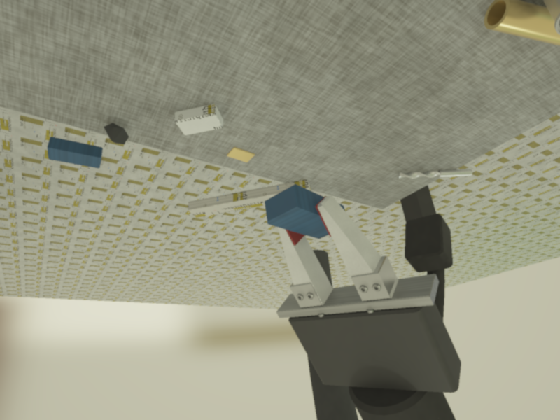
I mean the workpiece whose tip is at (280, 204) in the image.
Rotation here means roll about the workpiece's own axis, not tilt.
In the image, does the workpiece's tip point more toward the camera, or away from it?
Toward
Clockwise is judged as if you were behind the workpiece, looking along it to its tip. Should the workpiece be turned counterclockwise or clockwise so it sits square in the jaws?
Counterclockwise
